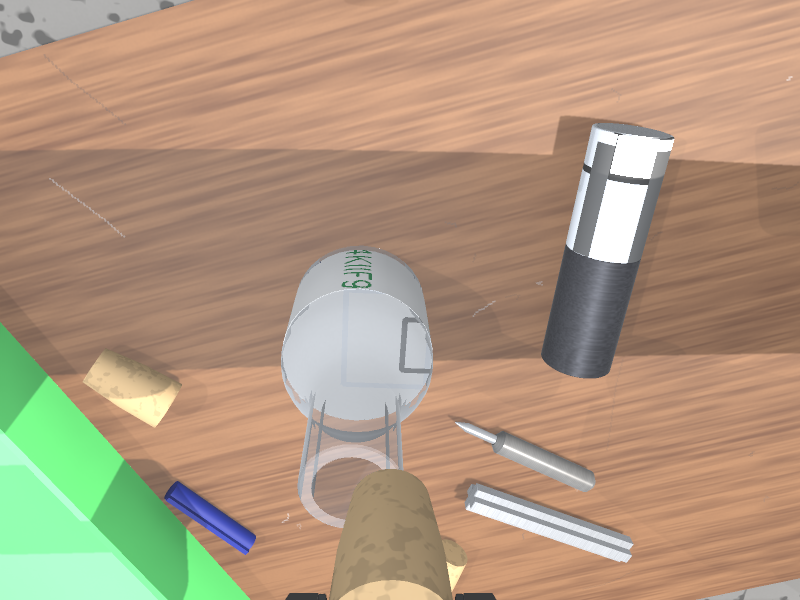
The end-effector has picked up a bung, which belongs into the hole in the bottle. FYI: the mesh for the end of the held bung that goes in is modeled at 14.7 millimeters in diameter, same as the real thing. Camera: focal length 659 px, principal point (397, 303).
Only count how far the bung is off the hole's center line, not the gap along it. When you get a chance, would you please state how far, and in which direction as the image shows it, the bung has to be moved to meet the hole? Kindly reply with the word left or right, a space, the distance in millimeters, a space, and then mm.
left 6.8 mm
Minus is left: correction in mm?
-6.8 mm
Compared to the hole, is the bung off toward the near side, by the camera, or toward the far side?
Toward the near side, 16.6 mm.
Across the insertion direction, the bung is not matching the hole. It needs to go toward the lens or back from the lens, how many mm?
Back from the lens, 16.6 mm.
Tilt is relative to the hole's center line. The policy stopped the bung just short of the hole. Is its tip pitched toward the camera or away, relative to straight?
Its tip is pitched away from the camera.
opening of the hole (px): (351, 489)
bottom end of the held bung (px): (390, 502)
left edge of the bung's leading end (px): (351, 502)
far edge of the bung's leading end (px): (389, 535)
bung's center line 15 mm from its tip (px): (390, 572)
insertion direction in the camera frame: [-0.03, -0.42, 0.91]
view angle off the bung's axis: 35 degrees
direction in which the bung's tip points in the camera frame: [-0.01, -0.32, 0.95]
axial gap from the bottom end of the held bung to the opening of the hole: 22.5 mm
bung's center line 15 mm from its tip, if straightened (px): (392, 581)
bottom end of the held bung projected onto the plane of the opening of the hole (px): (388, 417)
